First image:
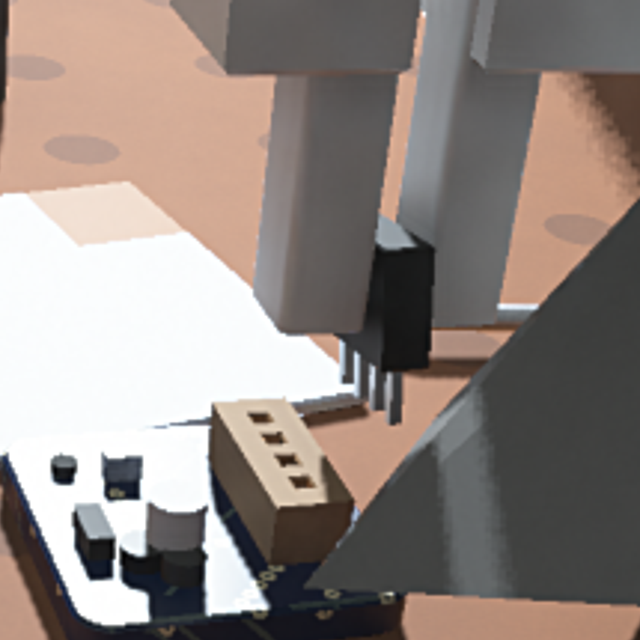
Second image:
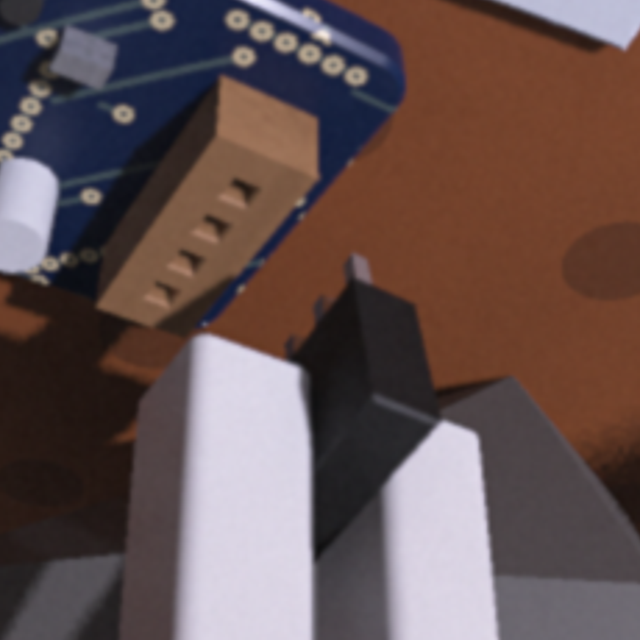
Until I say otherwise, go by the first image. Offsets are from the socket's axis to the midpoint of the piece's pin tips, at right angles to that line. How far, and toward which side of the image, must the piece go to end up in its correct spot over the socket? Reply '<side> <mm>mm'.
left 9.7mm
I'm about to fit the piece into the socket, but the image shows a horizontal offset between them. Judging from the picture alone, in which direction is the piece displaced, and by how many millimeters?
Right, 9.7 mm.
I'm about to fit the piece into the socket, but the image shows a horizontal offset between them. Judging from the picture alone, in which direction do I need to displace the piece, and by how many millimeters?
Left, 9.7 mm.
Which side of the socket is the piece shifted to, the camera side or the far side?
The far side, 5.3 mm.
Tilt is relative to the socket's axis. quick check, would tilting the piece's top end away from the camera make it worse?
yes
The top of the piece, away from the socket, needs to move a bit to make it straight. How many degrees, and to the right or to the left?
6.2° to the right
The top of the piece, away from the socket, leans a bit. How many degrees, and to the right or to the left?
6.2° to the left
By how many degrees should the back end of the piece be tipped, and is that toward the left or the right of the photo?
6.2°, toward the right.
